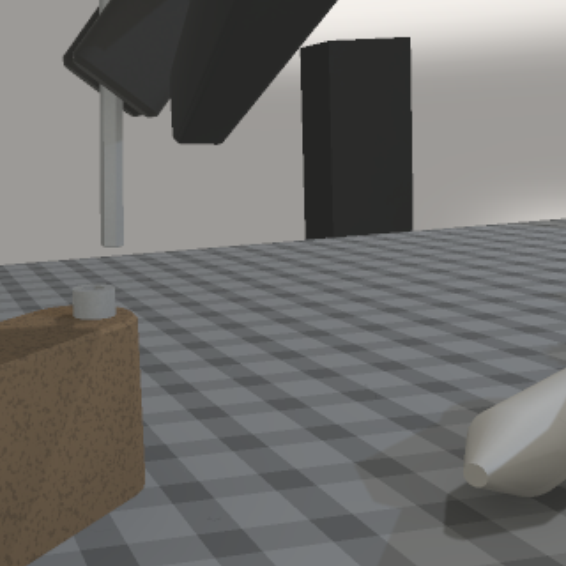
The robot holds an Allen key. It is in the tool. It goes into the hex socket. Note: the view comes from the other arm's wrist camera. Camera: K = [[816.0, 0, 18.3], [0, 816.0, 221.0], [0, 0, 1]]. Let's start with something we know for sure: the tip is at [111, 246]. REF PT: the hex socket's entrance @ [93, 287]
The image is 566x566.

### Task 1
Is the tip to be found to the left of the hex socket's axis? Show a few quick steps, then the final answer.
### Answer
Tip at [111, 246], hex socket at [93, 287]
Gap along the axis ≈ 8.6 mm
Pushed straight in, it lands at [114, 287]
Its miss has a component of 20.7 px right
Scale that way ≈ 4.83 px/mm
Offset = 20.7 / 4.83 = 4.3 mm
So: No
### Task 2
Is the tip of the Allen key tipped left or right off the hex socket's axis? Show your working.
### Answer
Tip at [111, 246]
30 mm back along its center line: [111, 99]
If it were straight, that would be at [104, 99]
The difference has a component of 6.7 px right
At about 4.98 px/mm, that's 6.7 / 4.98 = 1.3 mm
Its rear end leans asin(1.3 / 30) = 2° that way, so its tip points left
So: Left
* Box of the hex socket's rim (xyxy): [81, 285, 104, 290]
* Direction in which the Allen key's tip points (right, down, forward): [0.02, 0.99, 0.14]
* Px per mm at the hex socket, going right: 4.8
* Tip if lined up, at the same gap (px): [91, 246]
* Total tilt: 3°
